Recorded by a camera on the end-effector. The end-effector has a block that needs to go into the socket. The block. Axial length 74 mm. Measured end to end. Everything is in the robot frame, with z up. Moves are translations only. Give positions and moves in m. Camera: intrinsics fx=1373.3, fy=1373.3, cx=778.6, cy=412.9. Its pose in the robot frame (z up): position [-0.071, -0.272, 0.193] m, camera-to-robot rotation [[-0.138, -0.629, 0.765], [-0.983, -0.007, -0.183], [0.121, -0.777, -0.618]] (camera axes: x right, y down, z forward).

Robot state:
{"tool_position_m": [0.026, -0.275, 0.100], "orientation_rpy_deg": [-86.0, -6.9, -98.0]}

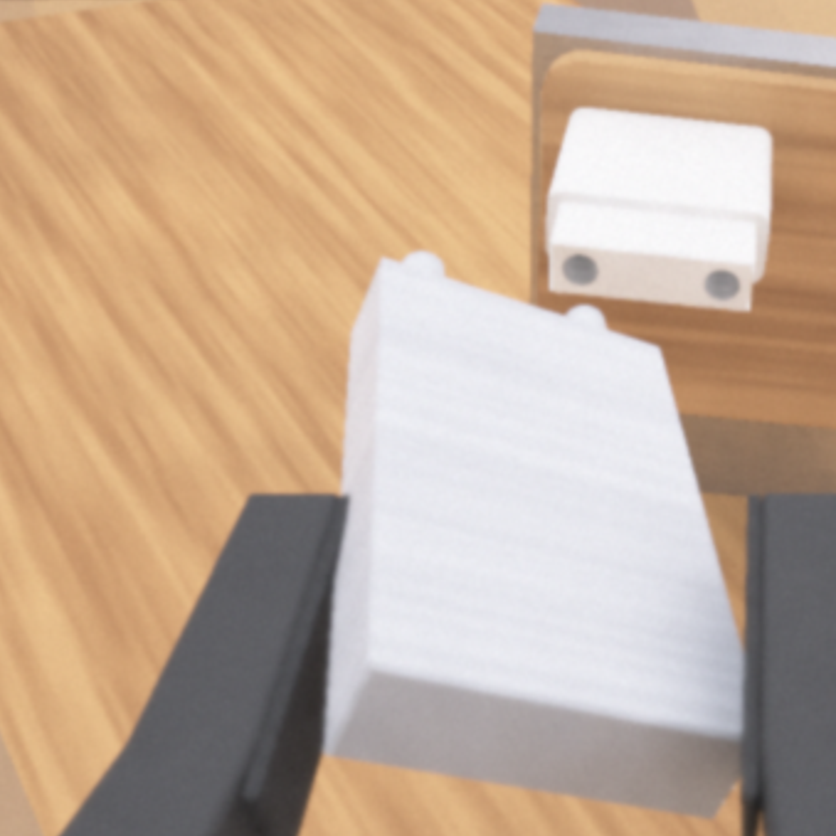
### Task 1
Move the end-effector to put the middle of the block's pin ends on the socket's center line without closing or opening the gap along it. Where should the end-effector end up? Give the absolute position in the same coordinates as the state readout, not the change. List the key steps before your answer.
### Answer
Now at [0.026, -0.275, 0.100]
Move by [-0.002, -0.017, -0.015]
x: 0.026 - 0.002 = 0.024
y: -0.275 - 0.017 = -0.292
z: 0.100 - 0.015 = 0.085
So: [0.024, -0.292, 0.085]

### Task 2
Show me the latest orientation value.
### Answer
[-86.0, -6.9, -98.0]
